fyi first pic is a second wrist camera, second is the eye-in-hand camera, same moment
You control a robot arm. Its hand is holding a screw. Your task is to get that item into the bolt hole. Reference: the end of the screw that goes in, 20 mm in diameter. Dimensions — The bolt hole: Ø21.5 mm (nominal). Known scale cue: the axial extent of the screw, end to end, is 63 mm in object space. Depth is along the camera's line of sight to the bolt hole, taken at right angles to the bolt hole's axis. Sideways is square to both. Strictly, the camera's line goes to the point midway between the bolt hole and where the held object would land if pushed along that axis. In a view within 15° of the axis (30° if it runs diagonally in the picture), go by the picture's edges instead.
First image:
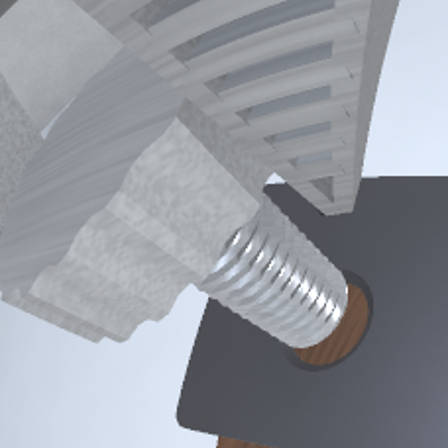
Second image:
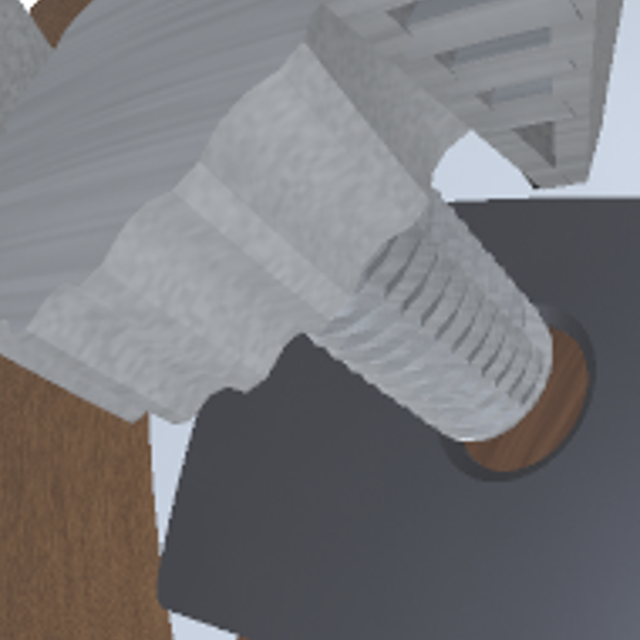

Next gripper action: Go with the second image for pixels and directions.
It's lined up and straight, so push it straight in.
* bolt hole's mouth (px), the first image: (323, 318)
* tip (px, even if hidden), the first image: (311, 306)
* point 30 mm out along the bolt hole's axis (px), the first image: (252, 253)
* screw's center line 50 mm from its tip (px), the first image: (152, 174)
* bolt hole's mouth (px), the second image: (511, 389)
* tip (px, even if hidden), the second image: (488, 371)
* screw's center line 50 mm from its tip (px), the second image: (239, 131)
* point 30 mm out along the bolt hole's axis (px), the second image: (383, 285)
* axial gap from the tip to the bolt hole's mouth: 6.4 mm
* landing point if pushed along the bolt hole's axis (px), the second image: (511, 389)
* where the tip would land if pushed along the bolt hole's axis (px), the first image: (323, 318)
